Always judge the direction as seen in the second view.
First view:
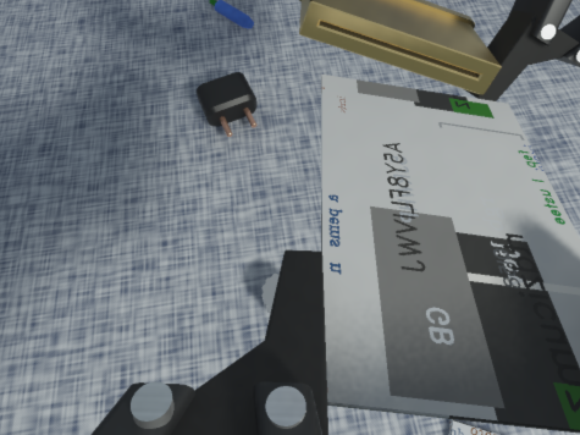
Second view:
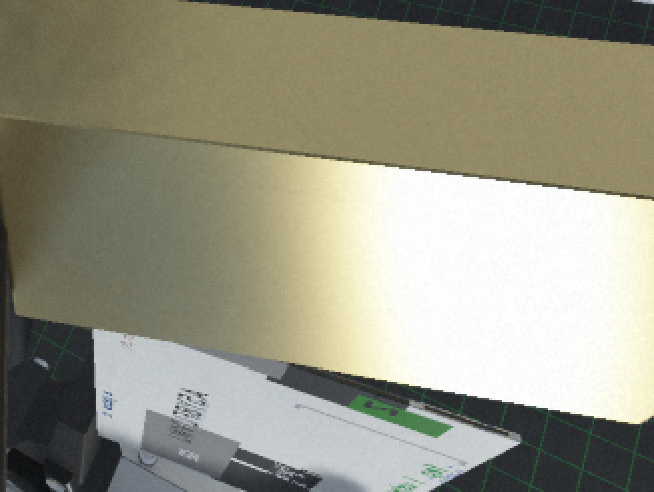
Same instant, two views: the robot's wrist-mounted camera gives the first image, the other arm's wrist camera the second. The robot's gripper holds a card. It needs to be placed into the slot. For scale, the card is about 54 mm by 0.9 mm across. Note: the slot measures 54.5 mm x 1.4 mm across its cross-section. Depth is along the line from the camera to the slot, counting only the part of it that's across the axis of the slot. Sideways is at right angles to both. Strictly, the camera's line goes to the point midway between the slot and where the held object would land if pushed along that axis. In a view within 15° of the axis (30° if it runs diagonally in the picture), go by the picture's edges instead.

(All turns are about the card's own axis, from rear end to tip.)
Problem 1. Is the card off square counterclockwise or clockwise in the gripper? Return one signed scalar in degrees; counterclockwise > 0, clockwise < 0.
7.9
